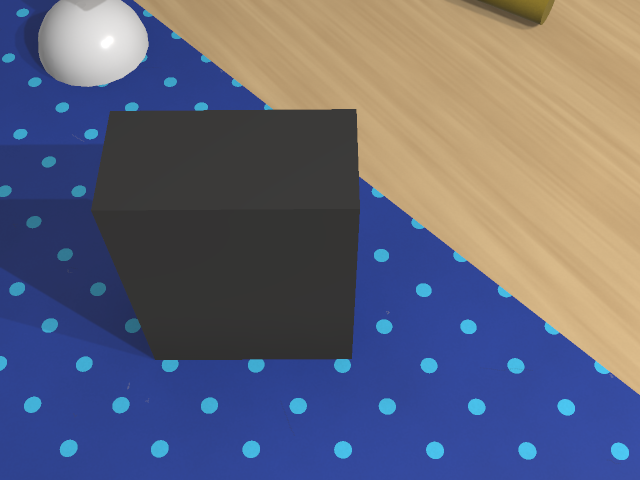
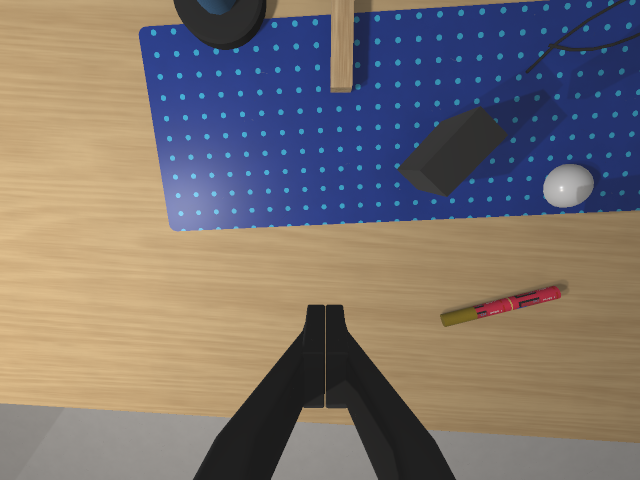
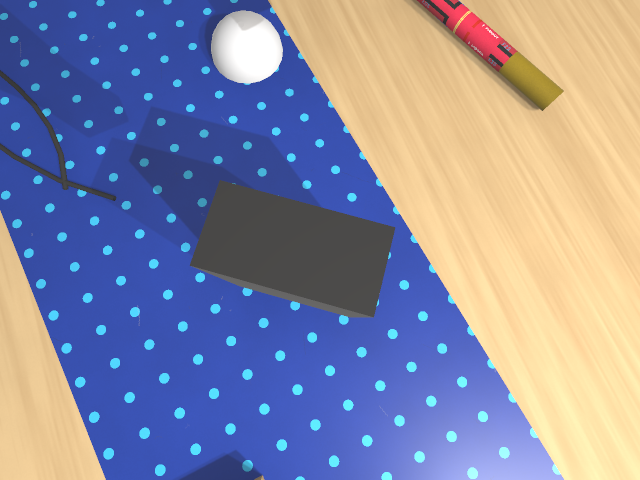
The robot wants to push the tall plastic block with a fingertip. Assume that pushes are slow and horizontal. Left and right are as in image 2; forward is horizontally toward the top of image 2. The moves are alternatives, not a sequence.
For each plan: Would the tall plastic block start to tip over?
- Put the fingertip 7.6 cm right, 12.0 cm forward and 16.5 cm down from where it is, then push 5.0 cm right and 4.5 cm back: Yes
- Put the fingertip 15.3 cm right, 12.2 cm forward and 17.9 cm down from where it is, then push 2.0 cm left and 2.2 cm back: No
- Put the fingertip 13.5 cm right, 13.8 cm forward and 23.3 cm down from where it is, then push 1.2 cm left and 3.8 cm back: No
